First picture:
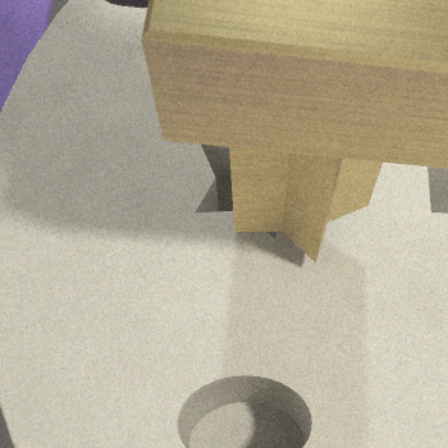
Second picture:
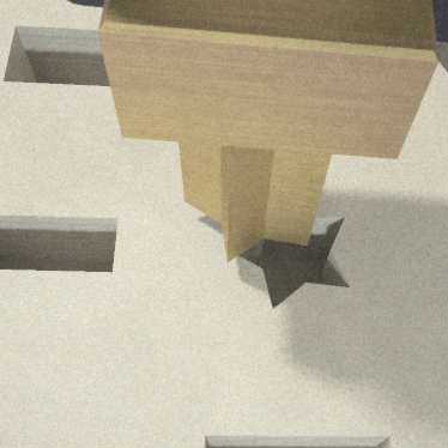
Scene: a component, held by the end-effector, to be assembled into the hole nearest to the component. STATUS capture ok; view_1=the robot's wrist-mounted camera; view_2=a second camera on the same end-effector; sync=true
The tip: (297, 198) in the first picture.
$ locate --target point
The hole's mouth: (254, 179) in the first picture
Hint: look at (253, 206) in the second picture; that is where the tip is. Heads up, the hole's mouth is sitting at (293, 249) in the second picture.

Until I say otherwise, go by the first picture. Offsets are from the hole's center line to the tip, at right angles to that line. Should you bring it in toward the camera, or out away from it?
Out away from it

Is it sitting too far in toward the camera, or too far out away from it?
Too far in toward the camera

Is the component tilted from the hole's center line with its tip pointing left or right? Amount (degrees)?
0 degrees

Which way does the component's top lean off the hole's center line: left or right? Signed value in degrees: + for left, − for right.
0

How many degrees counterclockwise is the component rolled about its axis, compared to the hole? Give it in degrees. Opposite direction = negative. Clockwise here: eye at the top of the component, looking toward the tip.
-3
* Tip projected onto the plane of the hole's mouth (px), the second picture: (252, 218)
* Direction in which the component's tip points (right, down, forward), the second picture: [-0.07, 0.43, 0.90]
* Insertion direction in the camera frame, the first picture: [-0.09, 0.37, 0.92]
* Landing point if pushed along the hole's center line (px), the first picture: (295, 211)
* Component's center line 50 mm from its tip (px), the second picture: (264, 71)
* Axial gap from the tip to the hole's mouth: 6.5 mm
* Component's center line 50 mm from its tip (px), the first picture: (313, 65)

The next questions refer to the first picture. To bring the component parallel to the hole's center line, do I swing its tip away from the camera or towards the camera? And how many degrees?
Towards, 1 degree
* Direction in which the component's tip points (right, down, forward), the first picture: [-0.10, 0.35, 0.93]

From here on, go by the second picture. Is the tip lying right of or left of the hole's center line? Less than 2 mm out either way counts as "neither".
Left

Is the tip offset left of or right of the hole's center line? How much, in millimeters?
Left, 13.0 mm
